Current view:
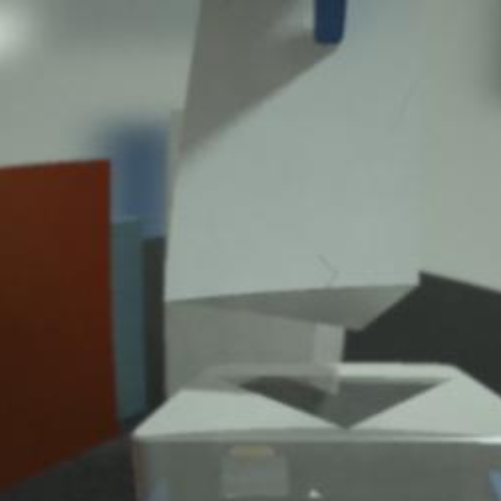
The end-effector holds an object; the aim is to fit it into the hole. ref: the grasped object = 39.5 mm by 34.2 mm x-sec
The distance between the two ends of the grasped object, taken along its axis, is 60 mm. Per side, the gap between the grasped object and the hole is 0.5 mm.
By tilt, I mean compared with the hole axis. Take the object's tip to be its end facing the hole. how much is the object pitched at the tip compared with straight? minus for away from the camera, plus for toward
+14°

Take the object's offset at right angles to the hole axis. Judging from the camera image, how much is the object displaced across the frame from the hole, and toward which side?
4.2 mm toward the left

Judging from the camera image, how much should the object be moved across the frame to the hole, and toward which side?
4.2 mm toward the right

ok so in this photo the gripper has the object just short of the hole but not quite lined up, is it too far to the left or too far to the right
too far to the left

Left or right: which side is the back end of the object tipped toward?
Right

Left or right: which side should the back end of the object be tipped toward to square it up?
Left

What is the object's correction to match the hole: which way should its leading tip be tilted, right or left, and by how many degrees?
Right, 2 degrees
